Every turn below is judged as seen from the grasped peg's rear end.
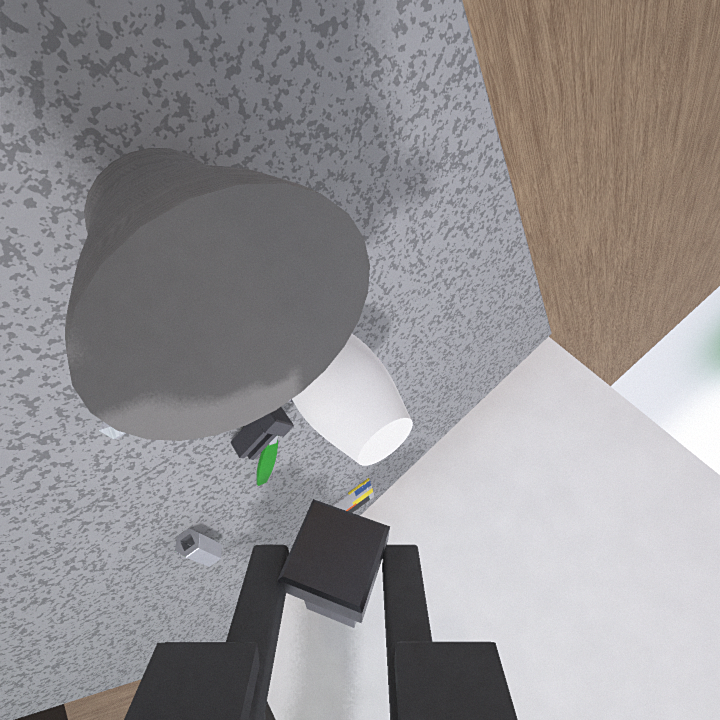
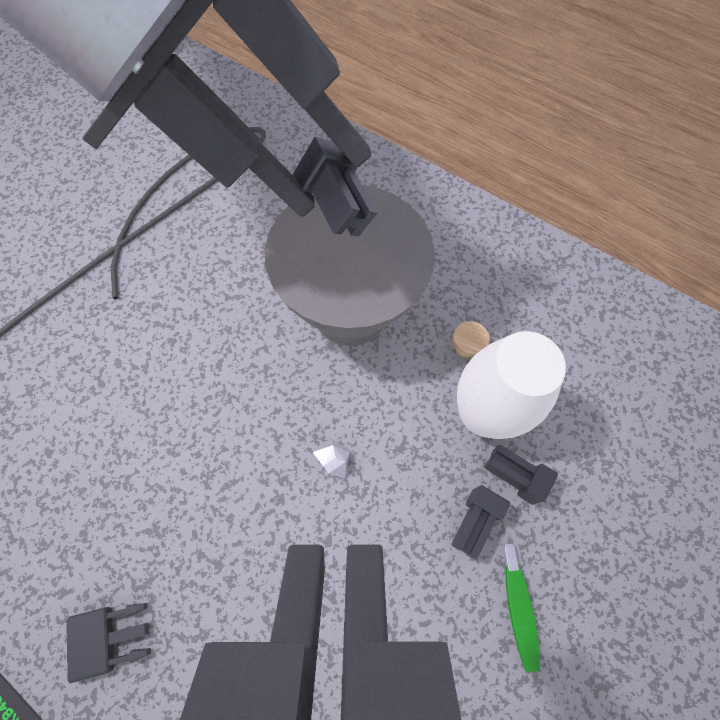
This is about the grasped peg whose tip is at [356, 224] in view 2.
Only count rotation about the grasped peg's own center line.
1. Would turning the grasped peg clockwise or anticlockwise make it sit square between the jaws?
Anticlockwise
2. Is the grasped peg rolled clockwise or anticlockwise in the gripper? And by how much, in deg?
20° clockwise
